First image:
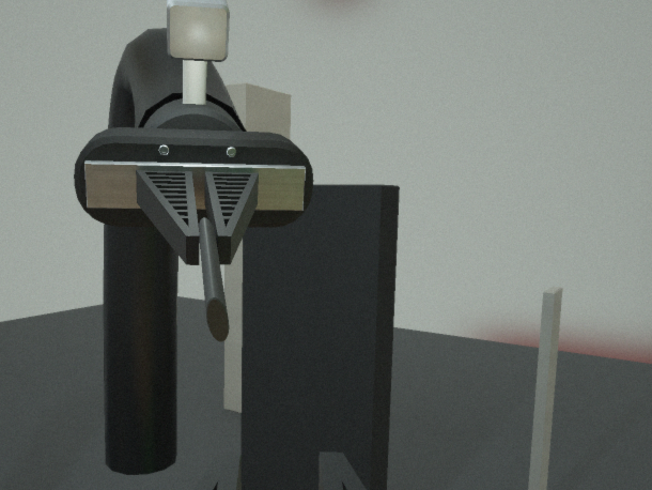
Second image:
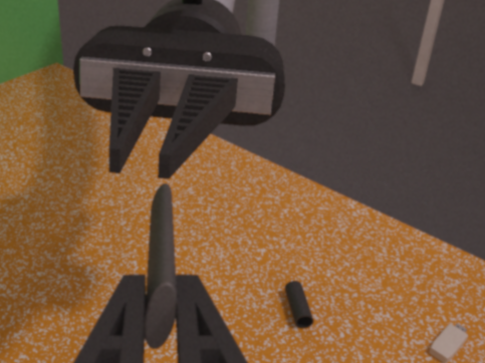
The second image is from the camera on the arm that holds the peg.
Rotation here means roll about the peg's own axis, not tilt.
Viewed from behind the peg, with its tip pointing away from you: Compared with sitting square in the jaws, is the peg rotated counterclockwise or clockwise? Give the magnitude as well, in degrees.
11° clockwise

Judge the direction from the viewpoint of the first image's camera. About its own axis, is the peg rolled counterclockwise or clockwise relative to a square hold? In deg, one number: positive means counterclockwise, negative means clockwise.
11

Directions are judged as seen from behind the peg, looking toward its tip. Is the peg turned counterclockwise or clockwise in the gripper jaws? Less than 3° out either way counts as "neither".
clockwise
